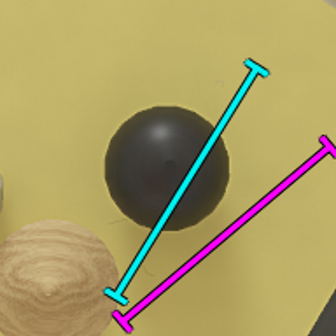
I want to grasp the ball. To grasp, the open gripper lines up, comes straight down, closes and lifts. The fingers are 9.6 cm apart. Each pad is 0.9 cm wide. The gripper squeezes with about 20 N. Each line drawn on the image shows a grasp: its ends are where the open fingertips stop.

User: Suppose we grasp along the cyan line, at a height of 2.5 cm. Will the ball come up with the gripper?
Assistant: Yes
